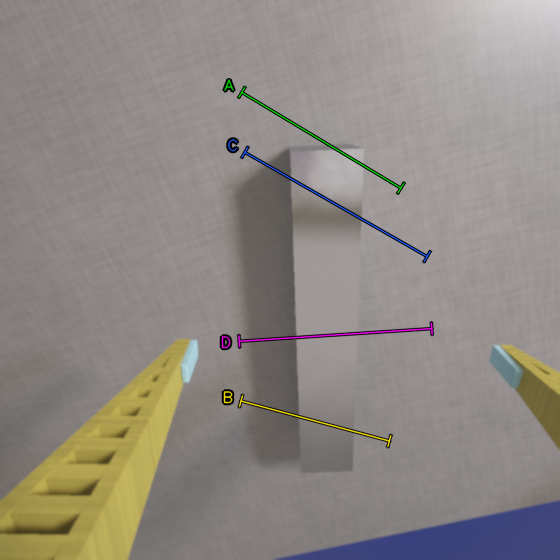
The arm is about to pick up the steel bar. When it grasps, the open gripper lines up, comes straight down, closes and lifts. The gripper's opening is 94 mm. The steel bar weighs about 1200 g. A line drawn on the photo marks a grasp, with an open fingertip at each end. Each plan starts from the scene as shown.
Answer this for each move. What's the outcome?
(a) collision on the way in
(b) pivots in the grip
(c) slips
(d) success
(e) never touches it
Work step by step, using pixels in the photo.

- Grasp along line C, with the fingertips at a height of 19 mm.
Open fingertips: (244, 152) and (427, 256)
Way in: clear.
The fingers overlap it by 12 mm from their tips.
Width at the pads: 35 mm
Once gripped, the pads press on it about 30° from head-on.
Weight: about 1200 g
Center of mass: (323, 323), 64 mm horizontally from the middle of where it's gripped
That's more twist than the pads can resist.
Answer: b

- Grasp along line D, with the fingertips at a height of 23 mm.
Open fingertips: (239, 341) and (431, 328)
Way in: clear.
The fingers overlap it by 8 mm from their tips.
Width at the pads: 28 mm
Once gripped, the pads press on it head-on.
Weight: about 1200 g
Center of mass: (323, 323), 2 mm horizontally from the middle of where it's gripped
The pads can hold that.
Answer: d
